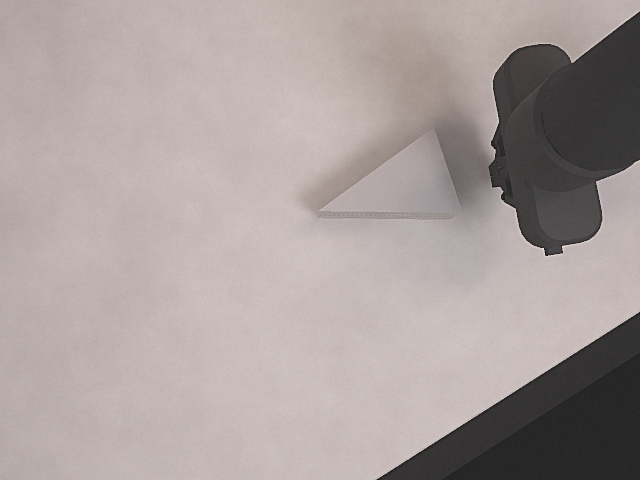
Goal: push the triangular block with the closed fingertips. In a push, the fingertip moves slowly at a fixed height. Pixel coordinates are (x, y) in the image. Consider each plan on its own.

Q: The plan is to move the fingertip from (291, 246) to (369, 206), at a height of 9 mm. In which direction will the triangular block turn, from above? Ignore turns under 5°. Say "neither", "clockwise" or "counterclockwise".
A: clockwise

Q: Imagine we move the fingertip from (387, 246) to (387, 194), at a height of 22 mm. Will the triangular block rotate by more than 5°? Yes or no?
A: Yes
